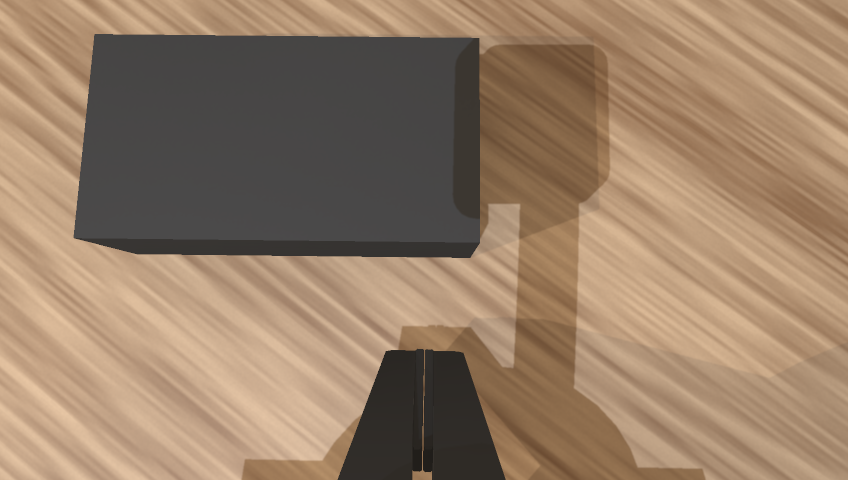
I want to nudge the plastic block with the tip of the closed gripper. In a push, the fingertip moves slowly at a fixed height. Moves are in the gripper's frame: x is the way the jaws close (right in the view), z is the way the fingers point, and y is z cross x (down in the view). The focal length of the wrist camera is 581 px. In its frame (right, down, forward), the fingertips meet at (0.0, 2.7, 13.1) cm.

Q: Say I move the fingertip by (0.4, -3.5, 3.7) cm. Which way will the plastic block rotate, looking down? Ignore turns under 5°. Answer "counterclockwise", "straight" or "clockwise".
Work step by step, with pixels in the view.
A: The push goes from (424, 360) to (446, 144).
In the view, it goes mostly up.
The center of mass is at (295, 153).
The push's line passes right of the center of mass.
Pushing up, right of the center of mass, turns it counterclockwise.
Answer: counterclockwise
